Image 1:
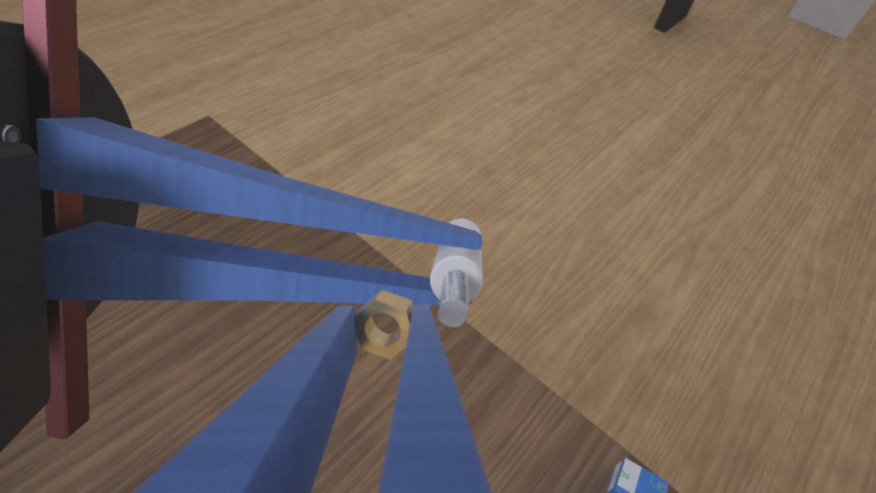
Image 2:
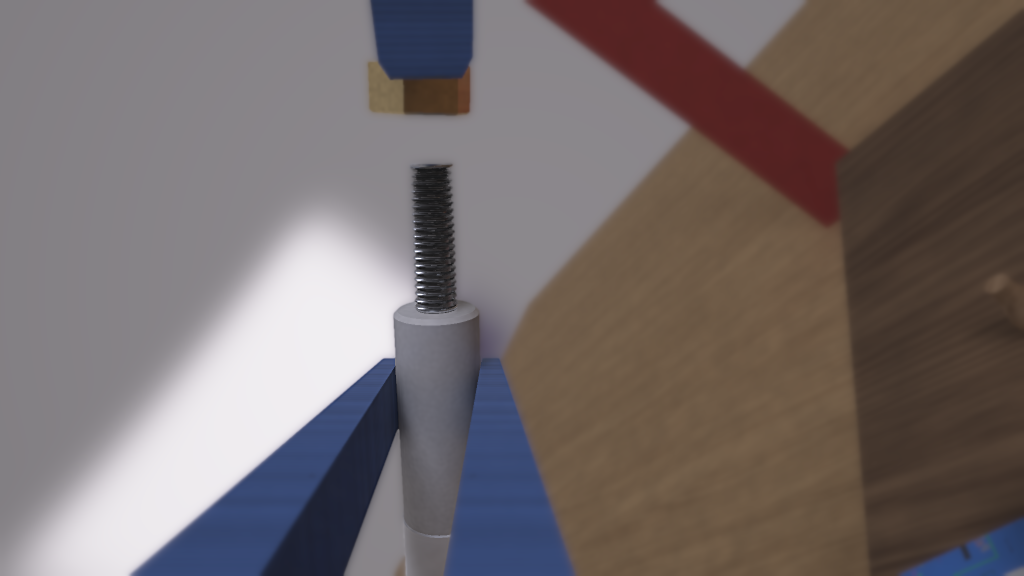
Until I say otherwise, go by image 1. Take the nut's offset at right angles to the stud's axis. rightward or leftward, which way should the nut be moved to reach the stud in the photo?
rightward
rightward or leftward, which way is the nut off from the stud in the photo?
leftward
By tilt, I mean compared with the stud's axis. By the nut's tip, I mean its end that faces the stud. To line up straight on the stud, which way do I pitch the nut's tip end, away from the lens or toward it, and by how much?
Away from the lens, 3°
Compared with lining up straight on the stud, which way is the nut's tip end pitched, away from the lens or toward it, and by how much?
Toward the lens, 3°
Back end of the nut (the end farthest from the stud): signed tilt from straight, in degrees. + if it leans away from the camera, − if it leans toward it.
3°
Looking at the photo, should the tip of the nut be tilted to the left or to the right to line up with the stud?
To the left.
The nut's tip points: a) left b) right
b
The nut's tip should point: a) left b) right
a
